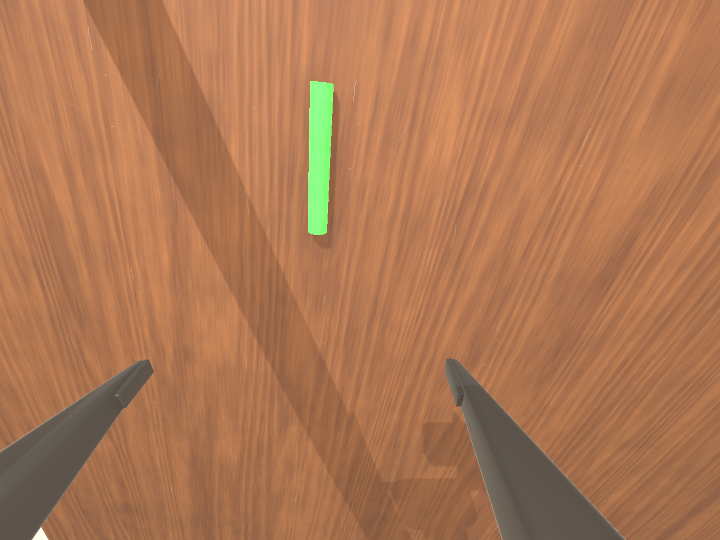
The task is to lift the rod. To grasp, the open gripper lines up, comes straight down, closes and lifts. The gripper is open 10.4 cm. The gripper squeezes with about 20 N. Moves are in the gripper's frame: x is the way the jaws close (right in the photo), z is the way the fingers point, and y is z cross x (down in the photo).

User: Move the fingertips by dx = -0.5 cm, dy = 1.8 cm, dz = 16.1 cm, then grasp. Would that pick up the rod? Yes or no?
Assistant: No

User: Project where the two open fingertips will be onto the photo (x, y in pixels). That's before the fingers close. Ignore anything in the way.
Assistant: (265, 241) and (388, 241)
